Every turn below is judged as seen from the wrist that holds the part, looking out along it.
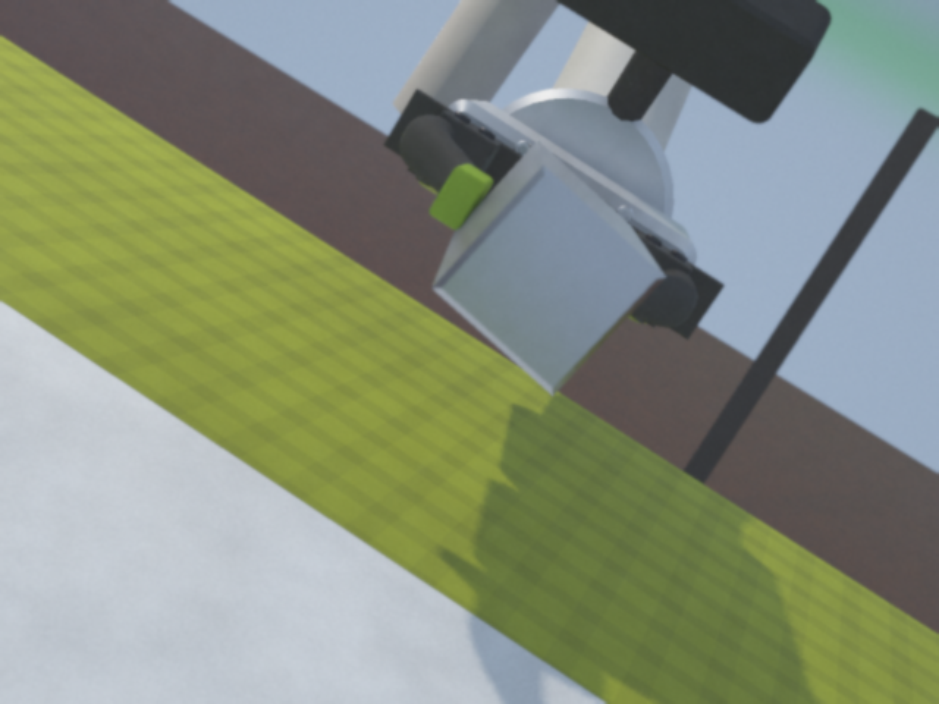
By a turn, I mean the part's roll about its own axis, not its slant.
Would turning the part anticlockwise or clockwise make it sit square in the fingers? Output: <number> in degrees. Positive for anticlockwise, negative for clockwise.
-10
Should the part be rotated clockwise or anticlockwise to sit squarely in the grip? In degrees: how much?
clockwise, 10°
